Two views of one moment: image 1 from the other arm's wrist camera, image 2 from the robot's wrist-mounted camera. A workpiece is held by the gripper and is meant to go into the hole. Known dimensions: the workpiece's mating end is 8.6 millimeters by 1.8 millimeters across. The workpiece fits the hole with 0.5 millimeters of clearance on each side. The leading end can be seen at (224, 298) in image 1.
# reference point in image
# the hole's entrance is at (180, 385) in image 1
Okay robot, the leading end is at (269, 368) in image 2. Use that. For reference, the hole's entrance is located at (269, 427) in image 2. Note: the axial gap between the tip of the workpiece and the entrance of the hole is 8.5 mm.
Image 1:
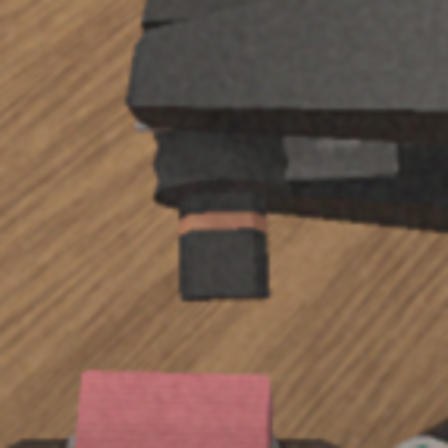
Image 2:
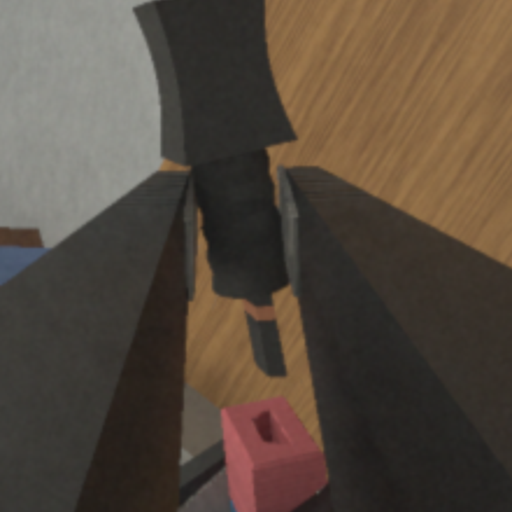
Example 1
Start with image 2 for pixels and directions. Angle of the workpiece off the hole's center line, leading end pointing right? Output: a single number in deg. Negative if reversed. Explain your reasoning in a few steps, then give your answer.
Leading end at (269, 368)
30 mm back along its center line: (220, 116)
If it were straight, that would be at (243, 113)
The difference has a component of 23.5 px left
At about 8.38 px/mm, that's 23.5 / 8.38 = 2.8 mm
Its tail end leans asin(2.8 / 30) = 5° that way, so its leading end points right
So: 5
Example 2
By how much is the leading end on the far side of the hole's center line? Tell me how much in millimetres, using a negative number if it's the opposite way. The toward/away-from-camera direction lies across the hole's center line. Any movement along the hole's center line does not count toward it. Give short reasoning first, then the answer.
Image 2: leading end at (269, 368), hole at (269, 427)
Image 1: leading end at (224, 298), hole at (180, 385)
Let g be the gap along the axis, d the offset away from image 2's camera, and s the offset to the right in image 2
s ≈ 0.7 mm
In image 2 it looks 6.2 mm out along the axis: 0.91 g + 0.42 d = 6.2
In image 1 it looks 3.7 mm across the axis (right is positive): -0.94 d + 0.33 s = 3.7
Solving: g = 8.5 mm, d = -3.7 mm
So: -3.7
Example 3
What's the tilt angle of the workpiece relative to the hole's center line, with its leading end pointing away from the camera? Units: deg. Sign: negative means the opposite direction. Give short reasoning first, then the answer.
If it were straight, the workpiece would be seen about 68° from end-on
It's seen about 71° from end-on
Its tail end leans 71 - 68 = 3° away from the camera, so its leading end points towards the camera
So: -3
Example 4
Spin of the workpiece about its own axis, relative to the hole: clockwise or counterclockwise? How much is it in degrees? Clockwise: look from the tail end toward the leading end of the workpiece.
Counterclockwise, 3°
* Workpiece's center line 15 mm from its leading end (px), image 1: (220, 150)
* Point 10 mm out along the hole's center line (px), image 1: (185, 282)
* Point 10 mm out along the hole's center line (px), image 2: (260, 344)
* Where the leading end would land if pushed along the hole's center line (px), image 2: (276, 441)
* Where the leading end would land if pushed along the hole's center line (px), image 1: (221, 386)
